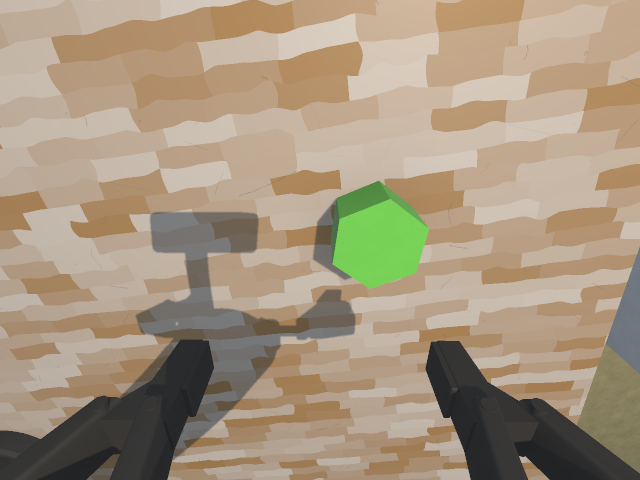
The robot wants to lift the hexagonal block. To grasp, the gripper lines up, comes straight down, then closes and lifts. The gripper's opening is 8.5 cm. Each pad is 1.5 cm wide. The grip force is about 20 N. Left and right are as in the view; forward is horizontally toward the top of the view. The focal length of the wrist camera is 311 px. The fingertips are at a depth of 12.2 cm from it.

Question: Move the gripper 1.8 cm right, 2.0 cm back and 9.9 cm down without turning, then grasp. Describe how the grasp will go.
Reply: A finger catches its edge, and pushes it aside.
